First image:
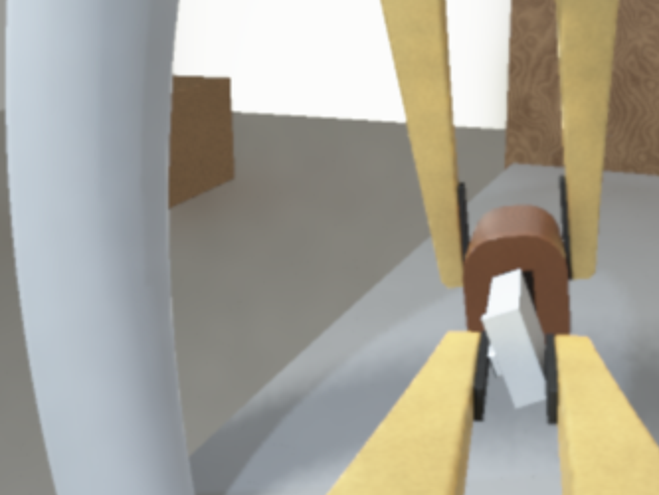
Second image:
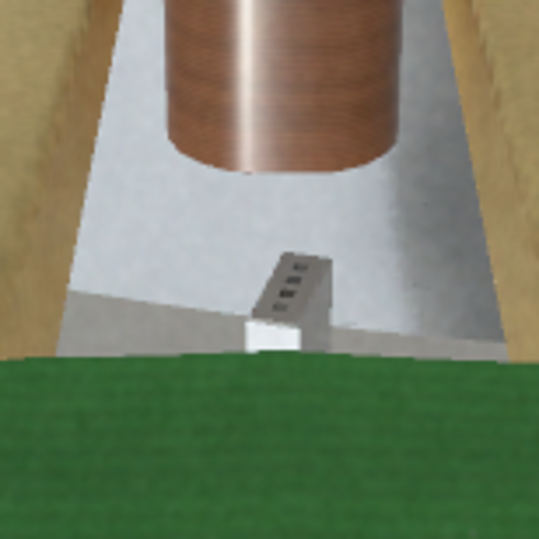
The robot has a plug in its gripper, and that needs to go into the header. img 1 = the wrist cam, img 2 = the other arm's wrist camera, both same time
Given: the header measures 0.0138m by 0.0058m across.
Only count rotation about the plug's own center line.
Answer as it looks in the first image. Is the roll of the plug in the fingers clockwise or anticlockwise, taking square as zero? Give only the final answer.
anticlockwise

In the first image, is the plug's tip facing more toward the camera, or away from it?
away

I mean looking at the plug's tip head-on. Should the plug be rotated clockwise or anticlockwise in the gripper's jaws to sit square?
anticlockwise

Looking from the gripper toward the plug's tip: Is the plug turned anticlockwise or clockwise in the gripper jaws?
anticlockwise

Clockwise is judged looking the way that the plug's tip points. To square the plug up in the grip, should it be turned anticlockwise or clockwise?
clockwise
